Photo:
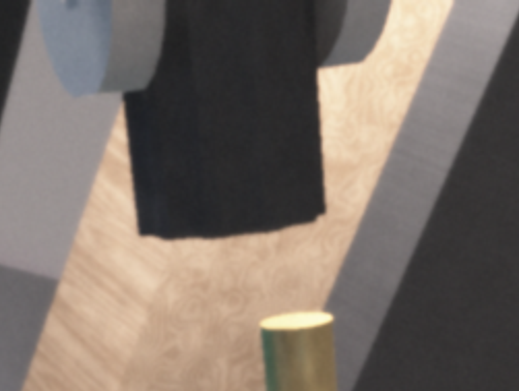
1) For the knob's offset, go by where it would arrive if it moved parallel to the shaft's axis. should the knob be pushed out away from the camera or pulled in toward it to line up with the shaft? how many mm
pulled in toward the camera, 2.3 mm
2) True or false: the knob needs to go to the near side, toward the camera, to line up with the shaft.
True
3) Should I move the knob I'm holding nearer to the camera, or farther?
I should move it nearer.
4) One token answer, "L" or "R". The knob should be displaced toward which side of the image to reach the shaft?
R
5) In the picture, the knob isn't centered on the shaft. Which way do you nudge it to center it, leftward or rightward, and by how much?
Rightward, 5.3 mm
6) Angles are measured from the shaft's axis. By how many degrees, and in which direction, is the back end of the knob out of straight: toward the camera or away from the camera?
2°, toward the camera
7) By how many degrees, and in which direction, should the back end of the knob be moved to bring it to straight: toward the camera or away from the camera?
2°, away from the camera
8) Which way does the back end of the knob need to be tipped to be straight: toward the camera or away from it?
The back end needs to be tipped away from the camera.
